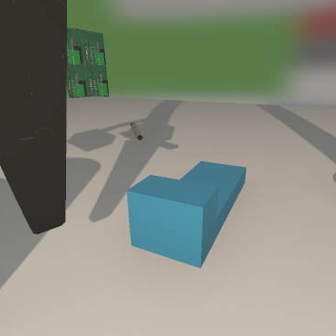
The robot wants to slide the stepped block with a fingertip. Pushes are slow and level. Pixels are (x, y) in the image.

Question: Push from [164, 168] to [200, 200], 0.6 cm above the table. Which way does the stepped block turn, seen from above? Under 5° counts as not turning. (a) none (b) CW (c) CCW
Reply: b
